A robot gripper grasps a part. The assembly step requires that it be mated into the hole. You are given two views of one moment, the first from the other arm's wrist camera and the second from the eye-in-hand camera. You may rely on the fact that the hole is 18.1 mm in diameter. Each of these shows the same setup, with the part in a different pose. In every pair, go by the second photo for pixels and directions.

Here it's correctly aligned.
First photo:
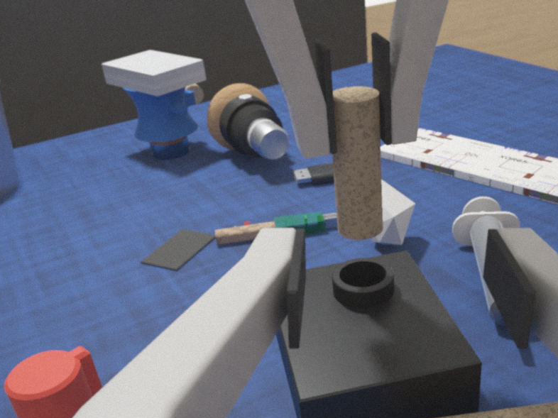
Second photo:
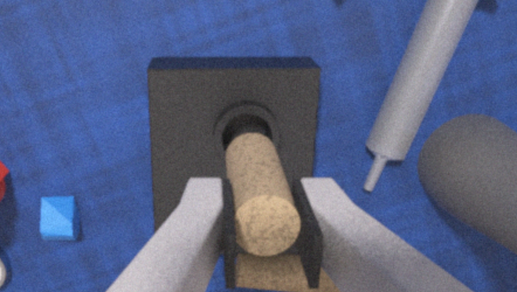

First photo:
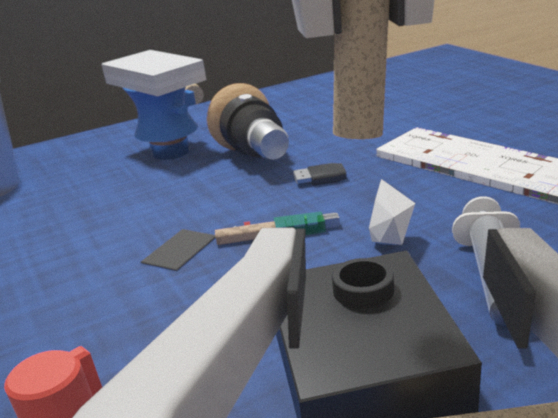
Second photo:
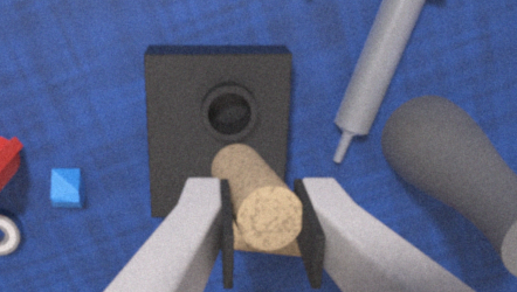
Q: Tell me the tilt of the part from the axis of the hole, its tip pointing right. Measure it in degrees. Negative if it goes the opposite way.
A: -7.4
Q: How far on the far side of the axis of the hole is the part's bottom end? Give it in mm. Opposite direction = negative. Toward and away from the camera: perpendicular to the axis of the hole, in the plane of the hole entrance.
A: 2.5
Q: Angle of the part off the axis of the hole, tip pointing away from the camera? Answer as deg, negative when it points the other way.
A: 5.5
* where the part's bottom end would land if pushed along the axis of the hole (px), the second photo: (229, 120)

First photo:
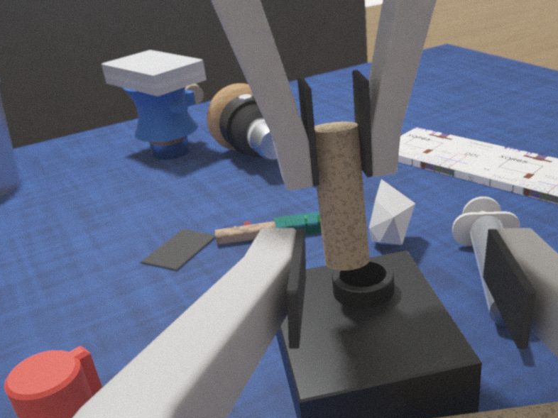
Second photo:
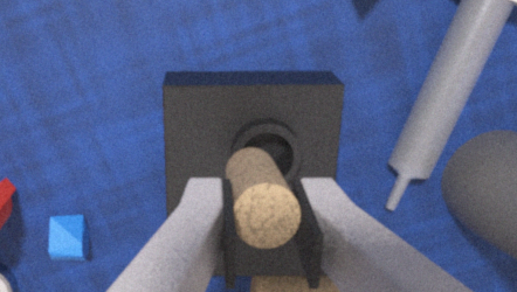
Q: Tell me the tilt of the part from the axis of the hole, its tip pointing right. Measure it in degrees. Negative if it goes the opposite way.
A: -2.3
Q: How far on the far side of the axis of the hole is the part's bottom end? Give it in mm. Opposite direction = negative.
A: 0.3
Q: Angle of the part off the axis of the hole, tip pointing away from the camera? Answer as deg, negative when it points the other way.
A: 8.7
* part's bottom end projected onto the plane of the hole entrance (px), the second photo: (249, 163)
